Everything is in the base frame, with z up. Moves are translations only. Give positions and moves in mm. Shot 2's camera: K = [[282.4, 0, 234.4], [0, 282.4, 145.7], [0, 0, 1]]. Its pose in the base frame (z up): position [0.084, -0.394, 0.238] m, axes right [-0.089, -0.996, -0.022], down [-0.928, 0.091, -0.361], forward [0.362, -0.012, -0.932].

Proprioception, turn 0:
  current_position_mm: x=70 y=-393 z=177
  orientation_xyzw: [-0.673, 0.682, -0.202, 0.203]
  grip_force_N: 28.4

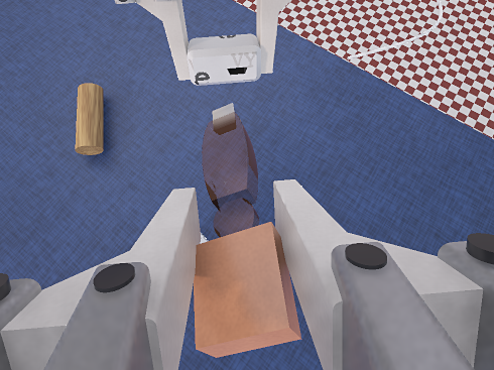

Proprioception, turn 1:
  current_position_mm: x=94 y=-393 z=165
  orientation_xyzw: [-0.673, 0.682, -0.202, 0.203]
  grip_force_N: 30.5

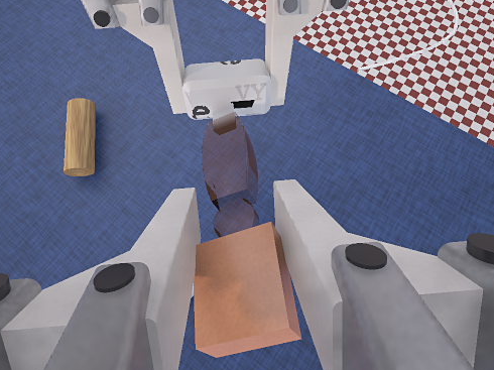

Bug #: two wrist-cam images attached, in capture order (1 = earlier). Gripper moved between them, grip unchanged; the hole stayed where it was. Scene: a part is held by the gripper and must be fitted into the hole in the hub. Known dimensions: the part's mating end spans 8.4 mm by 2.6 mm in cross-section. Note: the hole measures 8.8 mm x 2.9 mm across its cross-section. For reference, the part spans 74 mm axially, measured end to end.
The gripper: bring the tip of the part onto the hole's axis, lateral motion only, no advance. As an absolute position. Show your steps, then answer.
Now at x=94 y=-393 z=165
Move by x=0 y=-7 z=0
x: 94 + 0 = 94
y: -393 - 7 = -400
z: 165 + 0 = 165
So: x=94 y=-400 z=165
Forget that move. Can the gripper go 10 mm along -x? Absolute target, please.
x=84 y=-393 z=165
